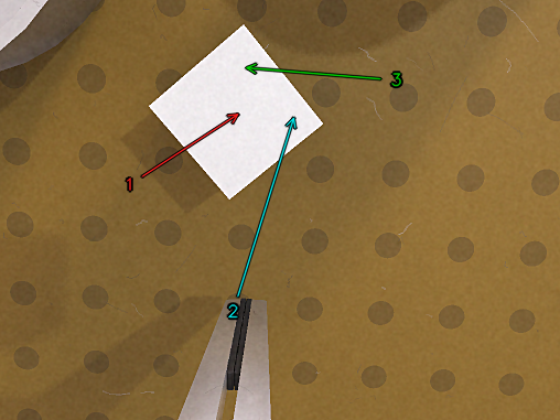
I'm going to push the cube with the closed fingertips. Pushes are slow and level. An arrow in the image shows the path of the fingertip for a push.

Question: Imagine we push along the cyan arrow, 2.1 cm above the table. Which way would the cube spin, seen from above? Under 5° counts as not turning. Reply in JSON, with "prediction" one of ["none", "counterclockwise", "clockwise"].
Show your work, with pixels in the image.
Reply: The push goes from (237, 296) to (293, 118).
In the image, it goes mostly up.
The center of mass is at (241, 111).
The push's line passes right of the center of mass.
Pushing up, right of the center of mass, turns it counterclockwise.
Answer: {"prediction": "counterclockwise"}
